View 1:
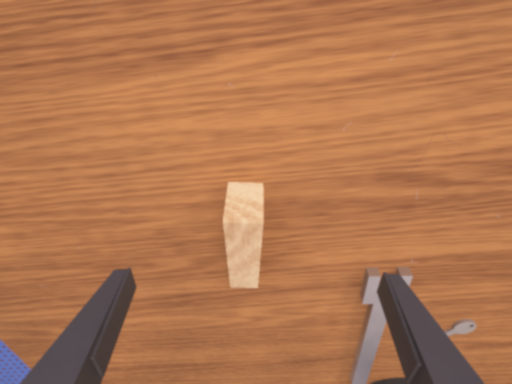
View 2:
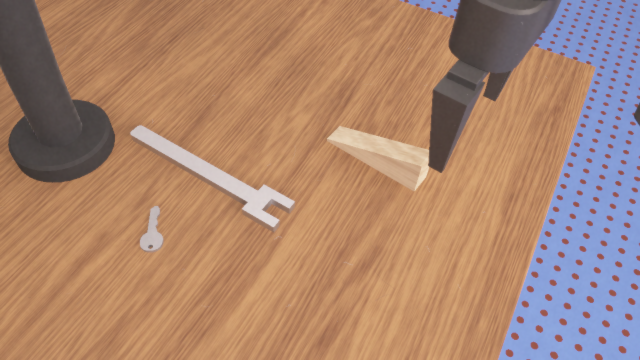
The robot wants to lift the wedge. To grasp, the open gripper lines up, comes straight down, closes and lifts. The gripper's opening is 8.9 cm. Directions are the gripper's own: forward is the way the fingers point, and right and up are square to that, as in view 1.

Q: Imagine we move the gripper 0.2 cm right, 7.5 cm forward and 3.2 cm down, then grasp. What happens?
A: It's held firmly, and lifts cleanly.
